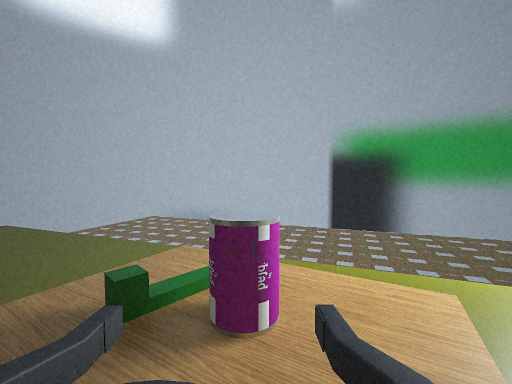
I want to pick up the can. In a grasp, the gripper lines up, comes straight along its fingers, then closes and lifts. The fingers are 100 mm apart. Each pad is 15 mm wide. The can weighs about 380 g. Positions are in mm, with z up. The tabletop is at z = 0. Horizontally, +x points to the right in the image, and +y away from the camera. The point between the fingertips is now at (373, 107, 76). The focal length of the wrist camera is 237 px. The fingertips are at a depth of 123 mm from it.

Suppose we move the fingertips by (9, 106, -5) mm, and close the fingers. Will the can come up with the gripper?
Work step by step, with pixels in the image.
Open fingertips: (193, 258) and (296, 258)
Their height above the table: 71 mm
Way in: clear.
The fingers overlap it by 13 mm from their tips.
They meet a corner or a slope.
That's too steep for friction to hold.
Answer: No
